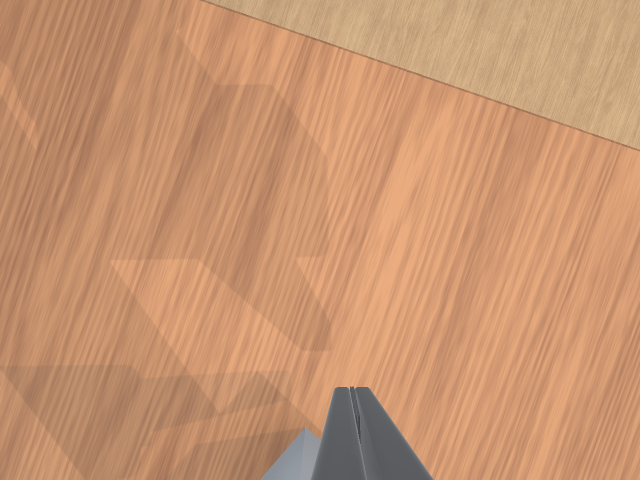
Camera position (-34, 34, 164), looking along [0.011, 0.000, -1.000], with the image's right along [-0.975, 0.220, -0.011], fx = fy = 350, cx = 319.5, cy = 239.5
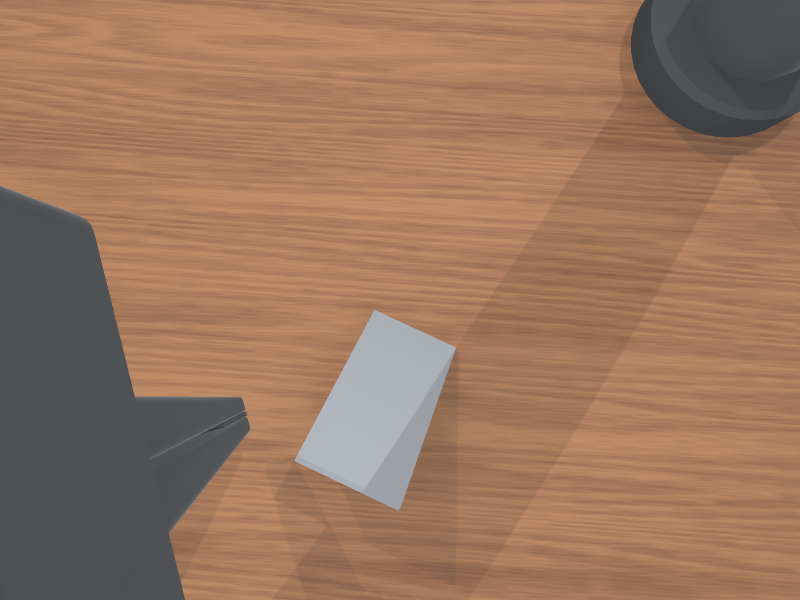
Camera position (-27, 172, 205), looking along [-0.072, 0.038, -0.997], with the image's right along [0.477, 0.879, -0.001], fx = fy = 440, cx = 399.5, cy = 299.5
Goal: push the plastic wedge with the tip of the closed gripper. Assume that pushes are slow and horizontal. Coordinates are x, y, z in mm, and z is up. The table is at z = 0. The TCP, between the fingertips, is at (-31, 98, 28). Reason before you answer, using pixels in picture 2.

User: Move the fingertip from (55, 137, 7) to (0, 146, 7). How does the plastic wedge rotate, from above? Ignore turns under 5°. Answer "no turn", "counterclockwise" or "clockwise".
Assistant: Center of mass: (376, 414)
Path: (418, 542) to (377, 419)
Looking along the push, its line passes 1 mm left of the center of mass.
That leaves almost no lever to turn it.
Answer: no turn
